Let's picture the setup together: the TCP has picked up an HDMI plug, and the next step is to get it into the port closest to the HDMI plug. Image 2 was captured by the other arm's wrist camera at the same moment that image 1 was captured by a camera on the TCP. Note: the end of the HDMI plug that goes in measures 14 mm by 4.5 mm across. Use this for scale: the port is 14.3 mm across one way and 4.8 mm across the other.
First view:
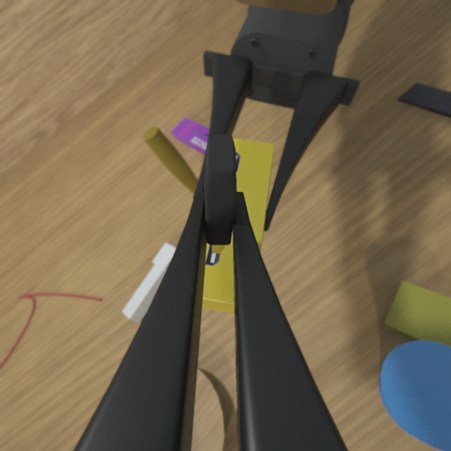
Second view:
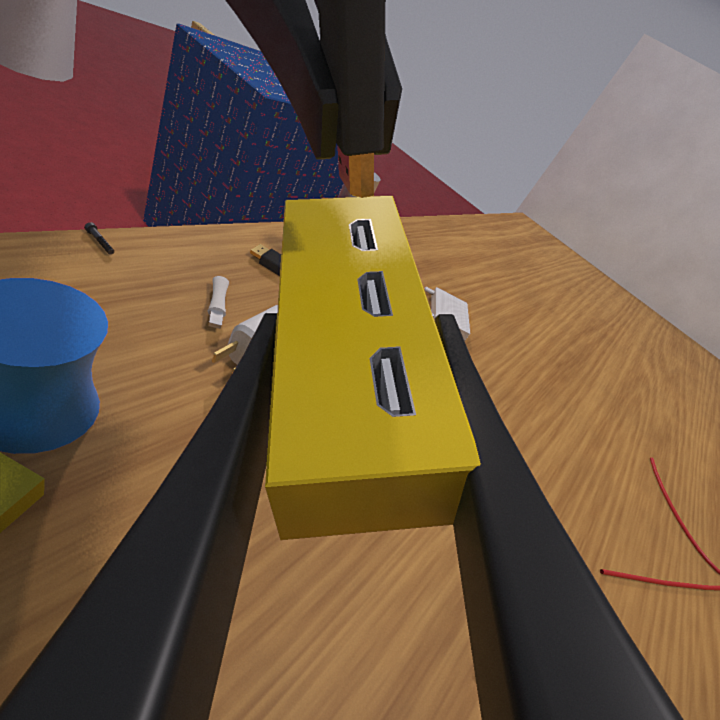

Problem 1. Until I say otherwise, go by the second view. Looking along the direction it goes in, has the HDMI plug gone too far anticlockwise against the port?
Yes
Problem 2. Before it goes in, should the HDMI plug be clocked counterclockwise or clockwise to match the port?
clockwise
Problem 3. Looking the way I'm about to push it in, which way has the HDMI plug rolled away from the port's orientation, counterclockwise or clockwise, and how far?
Counterclockwise, 10.3°.
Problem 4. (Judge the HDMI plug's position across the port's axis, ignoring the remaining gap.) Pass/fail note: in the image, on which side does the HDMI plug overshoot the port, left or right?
Left
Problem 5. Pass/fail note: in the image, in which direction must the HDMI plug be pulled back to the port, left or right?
Right
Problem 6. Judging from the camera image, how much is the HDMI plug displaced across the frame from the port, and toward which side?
1.7 mm toward the left
